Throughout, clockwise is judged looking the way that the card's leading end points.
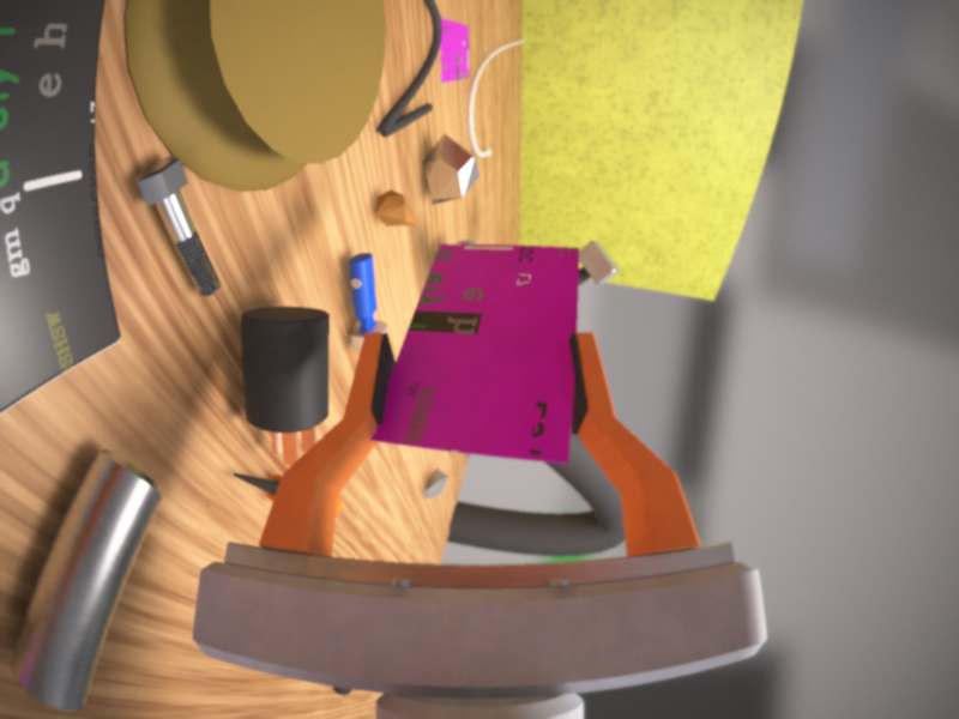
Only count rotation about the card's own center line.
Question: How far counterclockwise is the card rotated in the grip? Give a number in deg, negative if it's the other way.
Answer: 7
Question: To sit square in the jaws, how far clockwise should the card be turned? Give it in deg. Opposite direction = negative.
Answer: 7
